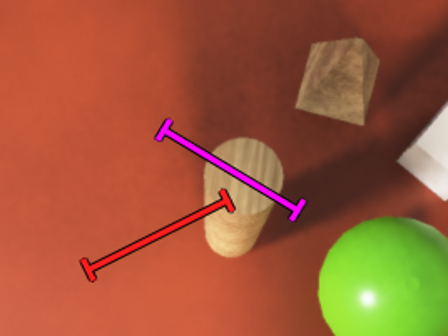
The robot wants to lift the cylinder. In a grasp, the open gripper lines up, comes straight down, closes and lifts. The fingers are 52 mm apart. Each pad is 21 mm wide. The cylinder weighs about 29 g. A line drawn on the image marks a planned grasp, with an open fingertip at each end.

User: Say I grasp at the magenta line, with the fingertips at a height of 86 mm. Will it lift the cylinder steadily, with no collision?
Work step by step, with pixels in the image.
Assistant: Open fingertips: [163, 130] and [297, 210]
Way in: clear.
The fingers overlap it by 29 mm from their tips.
Width at the pads: 23 mm
Once gripped, the pads press on it about 10° from head-on.
Weight: about 29 g
Center of mass: [236, 209], 5 mm horizontally from the middle of where it's gripped
The pads can hold that.
Answer: Yes.
